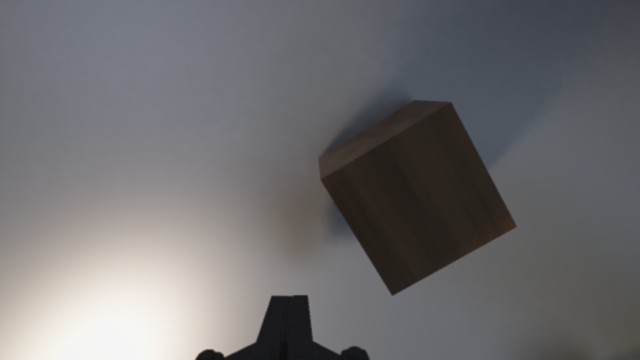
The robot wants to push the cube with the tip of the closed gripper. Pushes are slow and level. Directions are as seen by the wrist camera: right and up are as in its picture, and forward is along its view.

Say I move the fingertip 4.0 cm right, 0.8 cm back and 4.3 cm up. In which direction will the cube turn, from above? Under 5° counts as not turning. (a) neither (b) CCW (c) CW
a

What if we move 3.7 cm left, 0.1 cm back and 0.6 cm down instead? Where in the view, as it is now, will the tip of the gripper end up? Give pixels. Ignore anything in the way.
(194, 330)

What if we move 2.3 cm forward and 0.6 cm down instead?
(293, 311)

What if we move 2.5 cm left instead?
(225, 314)

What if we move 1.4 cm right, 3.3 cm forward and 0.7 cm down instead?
(324, 305)

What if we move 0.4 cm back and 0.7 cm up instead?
(289, 300)
